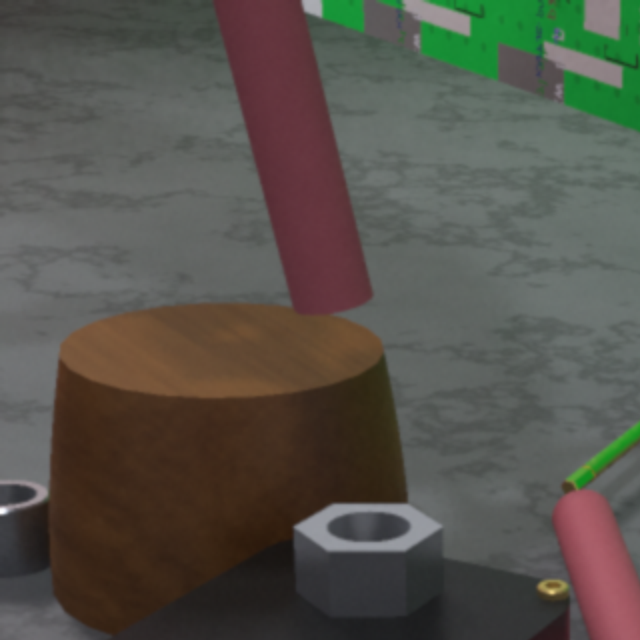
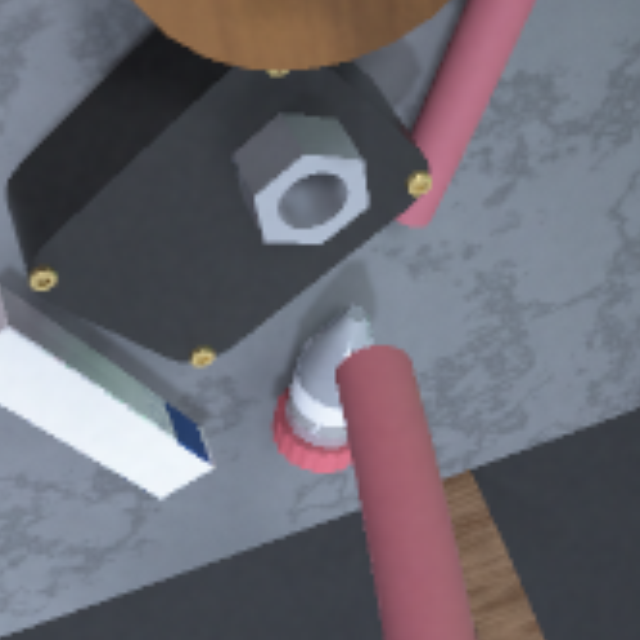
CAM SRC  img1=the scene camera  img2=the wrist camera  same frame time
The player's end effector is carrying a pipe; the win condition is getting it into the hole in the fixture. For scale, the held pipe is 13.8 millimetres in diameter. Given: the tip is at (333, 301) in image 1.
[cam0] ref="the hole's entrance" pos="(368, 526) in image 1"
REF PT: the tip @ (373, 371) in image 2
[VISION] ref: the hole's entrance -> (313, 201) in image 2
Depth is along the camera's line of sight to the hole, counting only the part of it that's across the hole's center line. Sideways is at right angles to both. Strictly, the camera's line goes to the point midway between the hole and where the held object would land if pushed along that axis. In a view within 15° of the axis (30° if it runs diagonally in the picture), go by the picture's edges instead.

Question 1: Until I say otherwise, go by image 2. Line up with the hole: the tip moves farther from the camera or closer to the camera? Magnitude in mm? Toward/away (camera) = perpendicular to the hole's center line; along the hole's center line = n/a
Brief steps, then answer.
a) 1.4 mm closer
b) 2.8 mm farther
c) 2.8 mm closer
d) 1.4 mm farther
Image 2: tip at (373, 371), hole at (313, 201)
Image 1: tip at (333, 301), hole at (368, 526)
Let g be the gap along the axis, d the offset away from image 2's camera, and s the offset to the right in image 2
s ≈ -4.3 mm
In image 2 it looks 30.6 mm out along the axis: 0.75 g + 0.67 d + 0.01 s = 30.6
In image 1 it looks 39.7 mm out along the axis: 0.92 g - 0.29 d + 0.24 s = 39.7
Solving: g = 43.4 mm, d = -2.8 mm
=> b
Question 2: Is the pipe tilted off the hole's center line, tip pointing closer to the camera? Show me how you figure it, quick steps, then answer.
If it were straight, the pipe would be seen about 58° from end-on
It's seen about 51° from end-on
Its rear end leans 58 - 51 = 7° closer to the camera, so its tip points farther from the camera
=> no
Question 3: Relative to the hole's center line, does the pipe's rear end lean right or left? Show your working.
Tip at (373, 371)
50 mm back along its center line: (429, 632)
If it were straight, that would be at (485, 628)
The difference has a component of 52.8 px left
At about 6.52 px/mm, that's 52.8 / 6.52 = 8.1 mm
Its rear end leans asin(8.1 / 50) = 9° that way, so its tip points right
=> left
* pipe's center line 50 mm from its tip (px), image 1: (261, 16)
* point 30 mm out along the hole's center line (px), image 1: (364, 372)
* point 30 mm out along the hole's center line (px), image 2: (371, 312)
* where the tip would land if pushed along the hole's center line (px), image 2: (289, 203)
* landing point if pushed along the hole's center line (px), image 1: (340, 528)
